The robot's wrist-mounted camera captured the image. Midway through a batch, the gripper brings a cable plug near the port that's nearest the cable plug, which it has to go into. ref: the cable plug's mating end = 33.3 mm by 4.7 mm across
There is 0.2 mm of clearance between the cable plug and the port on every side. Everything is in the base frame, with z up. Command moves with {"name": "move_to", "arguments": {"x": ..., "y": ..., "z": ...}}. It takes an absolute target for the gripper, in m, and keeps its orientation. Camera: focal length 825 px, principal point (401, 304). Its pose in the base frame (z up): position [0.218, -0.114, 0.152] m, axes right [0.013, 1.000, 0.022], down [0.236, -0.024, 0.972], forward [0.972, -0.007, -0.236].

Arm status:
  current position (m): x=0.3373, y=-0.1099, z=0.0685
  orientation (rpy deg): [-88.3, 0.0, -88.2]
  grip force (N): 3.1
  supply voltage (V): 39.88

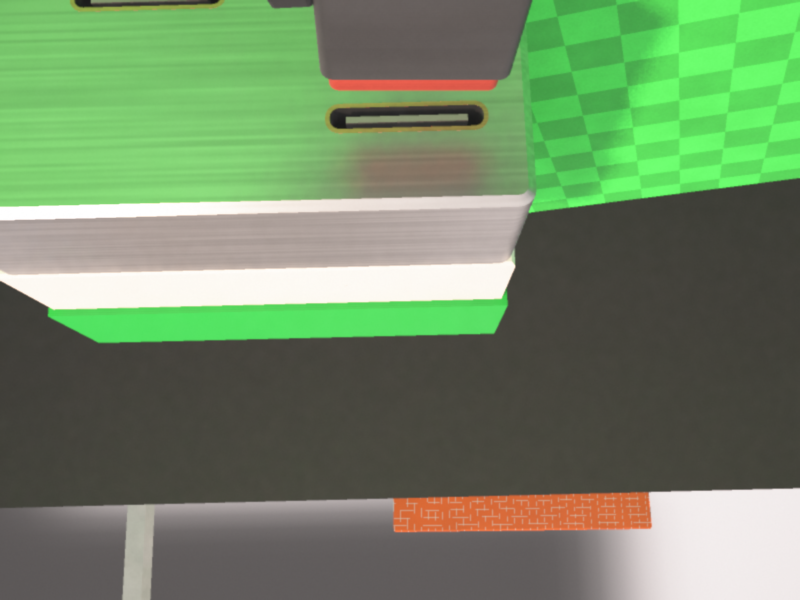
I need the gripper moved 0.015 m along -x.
{"name": "move_to", "arguments": {"x": 0.3223, "y": -0.1099, "z": 0.0685}}
